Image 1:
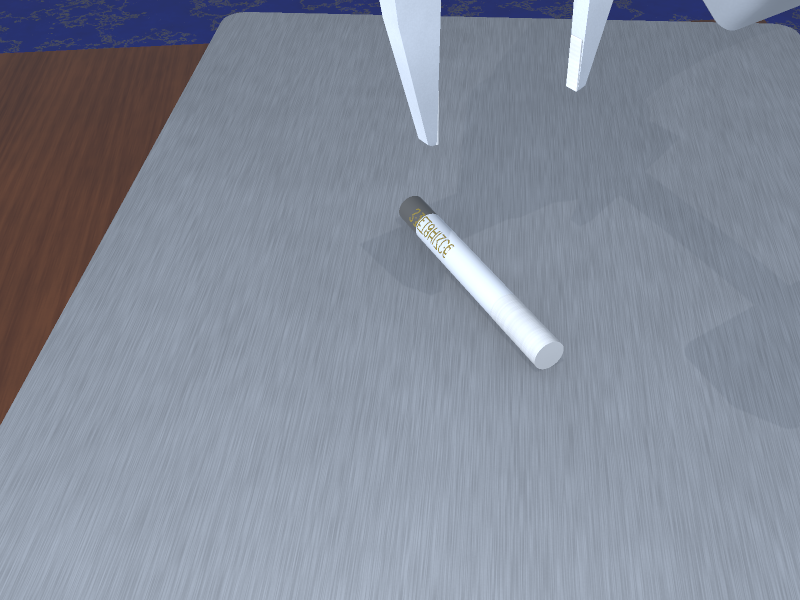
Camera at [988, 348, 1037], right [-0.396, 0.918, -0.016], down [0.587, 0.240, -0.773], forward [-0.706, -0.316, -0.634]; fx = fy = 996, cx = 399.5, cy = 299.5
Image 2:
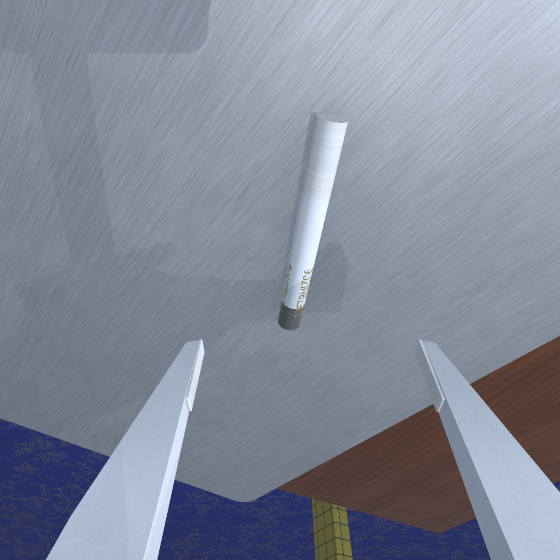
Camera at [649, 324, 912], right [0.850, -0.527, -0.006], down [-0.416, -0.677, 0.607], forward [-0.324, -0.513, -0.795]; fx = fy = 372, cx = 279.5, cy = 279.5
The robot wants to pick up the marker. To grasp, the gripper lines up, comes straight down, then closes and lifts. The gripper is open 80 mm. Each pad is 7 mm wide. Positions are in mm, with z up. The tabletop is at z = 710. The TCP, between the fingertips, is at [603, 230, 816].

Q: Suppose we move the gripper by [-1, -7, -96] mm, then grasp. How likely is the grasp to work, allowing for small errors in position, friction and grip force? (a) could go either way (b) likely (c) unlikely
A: a
